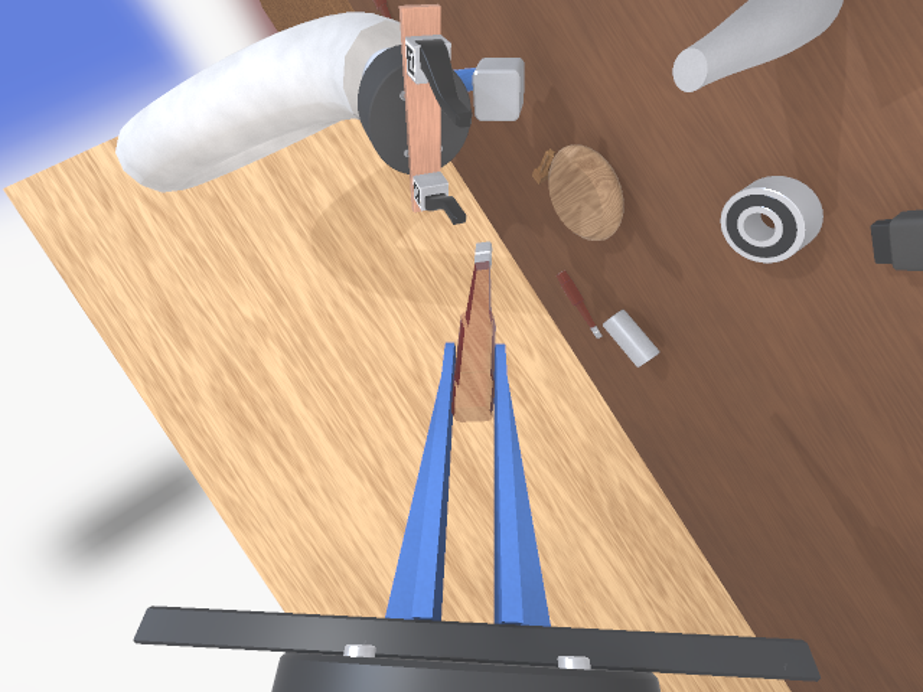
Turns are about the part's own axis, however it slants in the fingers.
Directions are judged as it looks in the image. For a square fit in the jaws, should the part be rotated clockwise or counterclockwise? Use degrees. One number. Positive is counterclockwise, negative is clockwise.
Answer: -12
